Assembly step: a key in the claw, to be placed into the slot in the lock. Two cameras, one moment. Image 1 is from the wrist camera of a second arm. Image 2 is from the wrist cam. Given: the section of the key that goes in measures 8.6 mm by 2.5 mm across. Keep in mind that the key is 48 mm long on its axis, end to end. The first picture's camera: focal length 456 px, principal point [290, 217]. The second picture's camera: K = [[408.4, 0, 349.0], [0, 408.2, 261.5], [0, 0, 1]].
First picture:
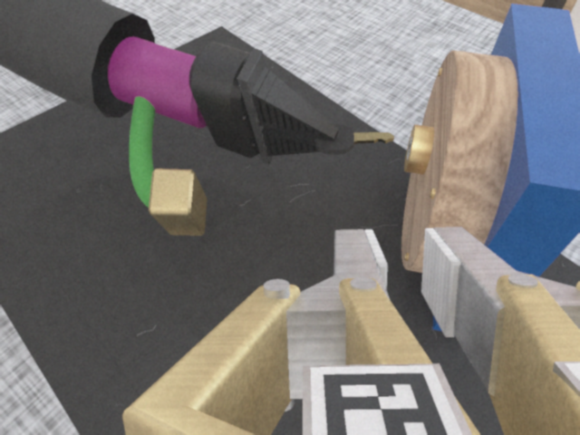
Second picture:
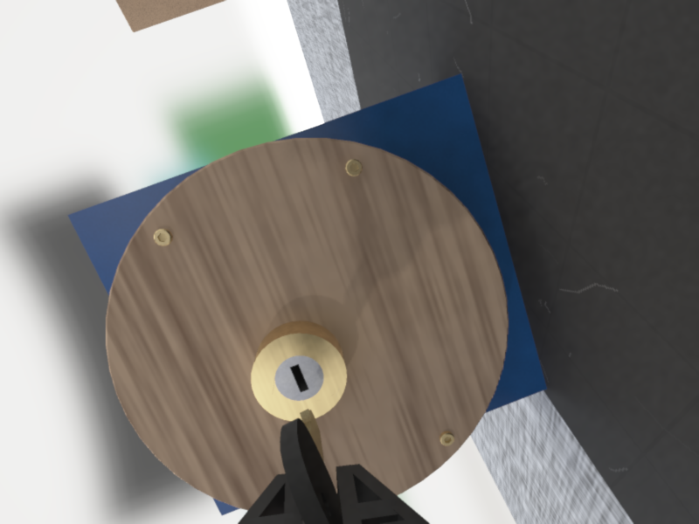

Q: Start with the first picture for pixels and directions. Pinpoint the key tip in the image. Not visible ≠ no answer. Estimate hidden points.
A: [393, 138]

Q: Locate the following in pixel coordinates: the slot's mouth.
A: [409, 148]

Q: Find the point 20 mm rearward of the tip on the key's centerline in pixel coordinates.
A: [361, 138]

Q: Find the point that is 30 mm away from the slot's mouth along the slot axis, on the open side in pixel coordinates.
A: [360, 140]

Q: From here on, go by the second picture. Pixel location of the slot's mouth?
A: [299, 378]

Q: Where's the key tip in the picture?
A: [308, 415]

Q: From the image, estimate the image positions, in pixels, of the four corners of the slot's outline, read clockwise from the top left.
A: [289, 367], [298, 363], [309, 389], [300, 392]

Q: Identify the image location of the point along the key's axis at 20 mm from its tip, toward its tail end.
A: [311, 447]

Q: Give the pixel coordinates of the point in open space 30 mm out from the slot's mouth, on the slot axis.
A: [297, 439]

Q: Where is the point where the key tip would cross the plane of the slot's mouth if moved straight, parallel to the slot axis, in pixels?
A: [308, 397]

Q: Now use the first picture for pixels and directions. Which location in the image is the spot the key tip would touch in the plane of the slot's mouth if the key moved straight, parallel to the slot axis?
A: [410, 140]

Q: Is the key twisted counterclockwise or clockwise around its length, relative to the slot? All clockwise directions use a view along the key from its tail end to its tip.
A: counterclockwise

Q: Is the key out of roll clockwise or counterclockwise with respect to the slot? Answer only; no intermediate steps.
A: counterclockwise

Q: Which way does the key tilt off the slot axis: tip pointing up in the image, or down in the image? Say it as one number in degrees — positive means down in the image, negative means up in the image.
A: -10.3

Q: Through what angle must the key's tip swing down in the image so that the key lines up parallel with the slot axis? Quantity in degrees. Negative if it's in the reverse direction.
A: 10.3

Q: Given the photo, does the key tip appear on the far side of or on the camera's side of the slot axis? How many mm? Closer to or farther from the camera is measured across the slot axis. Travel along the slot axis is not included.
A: far side, 5.2 mm

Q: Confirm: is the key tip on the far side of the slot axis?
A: yes

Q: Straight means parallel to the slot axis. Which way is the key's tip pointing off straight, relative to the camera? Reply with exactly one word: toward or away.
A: away

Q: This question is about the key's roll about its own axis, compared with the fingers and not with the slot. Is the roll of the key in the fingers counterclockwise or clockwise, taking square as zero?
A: counterclockwise
